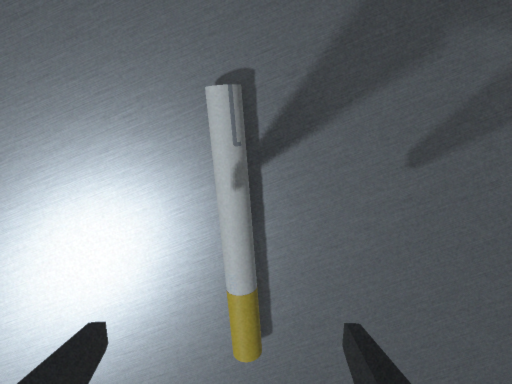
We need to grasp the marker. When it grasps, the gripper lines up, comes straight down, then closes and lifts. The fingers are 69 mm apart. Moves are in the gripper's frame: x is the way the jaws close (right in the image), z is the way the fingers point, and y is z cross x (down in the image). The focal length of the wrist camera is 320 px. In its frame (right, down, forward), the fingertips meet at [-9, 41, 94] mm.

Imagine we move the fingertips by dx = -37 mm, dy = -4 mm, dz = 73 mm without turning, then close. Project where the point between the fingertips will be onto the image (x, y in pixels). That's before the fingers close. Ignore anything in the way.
[163, 228]

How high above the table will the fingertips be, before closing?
4 mm

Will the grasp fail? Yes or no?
Yes

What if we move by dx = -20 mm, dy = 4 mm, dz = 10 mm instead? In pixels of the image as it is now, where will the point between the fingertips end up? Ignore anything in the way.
[166, 322]
